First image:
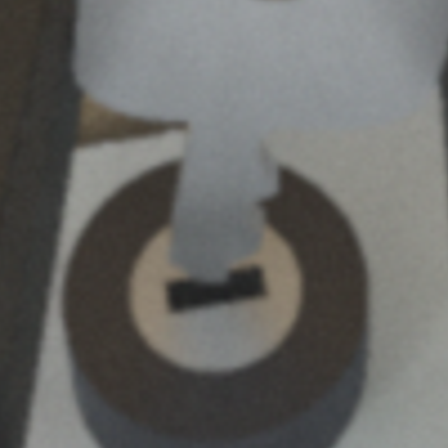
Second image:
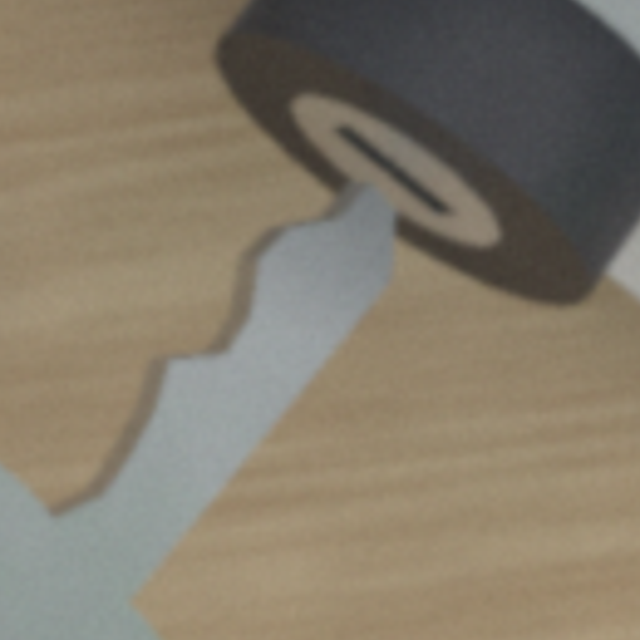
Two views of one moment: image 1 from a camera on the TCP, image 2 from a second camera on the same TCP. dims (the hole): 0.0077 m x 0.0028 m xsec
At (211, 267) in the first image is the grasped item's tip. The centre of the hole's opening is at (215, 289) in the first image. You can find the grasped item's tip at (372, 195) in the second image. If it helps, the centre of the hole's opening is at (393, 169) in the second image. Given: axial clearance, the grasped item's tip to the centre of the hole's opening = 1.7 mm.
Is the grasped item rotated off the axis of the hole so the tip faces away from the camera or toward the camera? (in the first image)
Away
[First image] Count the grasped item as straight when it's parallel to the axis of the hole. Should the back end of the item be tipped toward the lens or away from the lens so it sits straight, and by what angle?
Away from the lens, 7°
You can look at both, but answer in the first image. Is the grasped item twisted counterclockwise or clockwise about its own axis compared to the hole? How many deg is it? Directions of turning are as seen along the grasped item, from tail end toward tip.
Clockwise, 11°
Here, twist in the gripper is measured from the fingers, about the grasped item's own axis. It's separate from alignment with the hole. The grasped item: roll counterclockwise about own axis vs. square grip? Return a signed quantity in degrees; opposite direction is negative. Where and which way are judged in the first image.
0
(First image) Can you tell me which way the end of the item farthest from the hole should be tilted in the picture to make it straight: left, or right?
Left
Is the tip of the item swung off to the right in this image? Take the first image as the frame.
No.
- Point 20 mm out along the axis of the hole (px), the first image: (207, 145)
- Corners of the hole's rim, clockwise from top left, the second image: (329, 127), (349, 123), (459, 213), (437, 215)
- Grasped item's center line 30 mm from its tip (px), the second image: (39, 595)
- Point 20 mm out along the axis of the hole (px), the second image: (188, 453)
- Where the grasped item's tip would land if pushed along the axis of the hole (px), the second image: (389, 171)
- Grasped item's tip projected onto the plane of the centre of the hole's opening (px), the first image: (212, 279)
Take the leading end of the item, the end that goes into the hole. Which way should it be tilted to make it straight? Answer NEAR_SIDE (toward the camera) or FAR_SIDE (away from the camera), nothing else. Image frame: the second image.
NEAR_SIDE
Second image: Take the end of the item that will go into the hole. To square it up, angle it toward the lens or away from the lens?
Toward the lens
